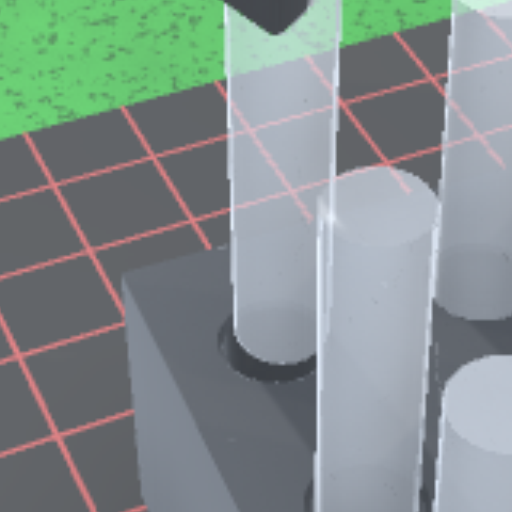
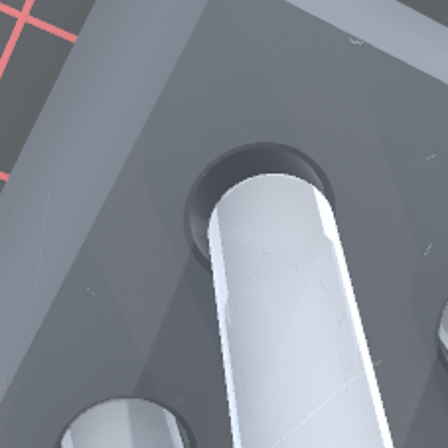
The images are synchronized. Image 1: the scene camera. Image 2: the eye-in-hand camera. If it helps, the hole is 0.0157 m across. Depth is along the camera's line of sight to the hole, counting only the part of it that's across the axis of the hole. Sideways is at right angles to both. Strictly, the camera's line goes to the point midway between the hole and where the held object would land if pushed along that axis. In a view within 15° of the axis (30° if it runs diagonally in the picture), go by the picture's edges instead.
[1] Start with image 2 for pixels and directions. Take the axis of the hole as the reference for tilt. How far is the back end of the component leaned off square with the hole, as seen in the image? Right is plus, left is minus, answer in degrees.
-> -7.6°

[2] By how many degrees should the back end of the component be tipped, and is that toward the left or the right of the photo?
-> 7.6°, toward the right.

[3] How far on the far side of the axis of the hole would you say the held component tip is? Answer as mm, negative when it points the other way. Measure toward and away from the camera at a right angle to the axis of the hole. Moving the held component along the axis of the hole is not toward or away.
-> 0.9

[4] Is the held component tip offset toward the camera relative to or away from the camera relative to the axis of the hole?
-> Away

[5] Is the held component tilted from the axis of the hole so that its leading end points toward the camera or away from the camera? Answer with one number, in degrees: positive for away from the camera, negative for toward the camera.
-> -2.5

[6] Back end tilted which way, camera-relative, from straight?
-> Away from the camera.

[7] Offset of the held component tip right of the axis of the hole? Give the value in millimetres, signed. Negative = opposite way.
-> 0.5
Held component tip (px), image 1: (282, 329)
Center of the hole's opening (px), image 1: (275, 340)
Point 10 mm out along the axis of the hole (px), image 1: (274, 292)
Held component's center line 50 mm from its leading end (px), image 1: (282, 94)
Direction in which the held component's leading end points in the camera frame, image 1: [-0.03, 0.62, 0.79]
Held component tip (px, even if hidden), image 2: (271, 227)
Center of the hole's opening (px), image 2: (260, 216)
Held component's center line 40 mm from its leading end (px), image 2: (308, 424)
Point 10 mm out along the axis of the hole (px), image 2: (277, 249)
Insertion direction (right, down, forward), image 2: [-0.19, -0.45, 0.87]
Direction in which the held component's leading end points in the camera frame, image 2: [-0.09, -0.54, 0.84]
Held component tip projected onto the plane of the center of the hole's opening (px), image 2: (267, 220)
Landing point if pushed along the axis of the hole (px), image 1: (282, 339)

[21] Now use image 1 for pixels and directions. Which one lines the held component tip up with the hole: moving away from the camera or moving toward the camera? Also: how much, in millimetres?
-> Toward, 0.3 mm
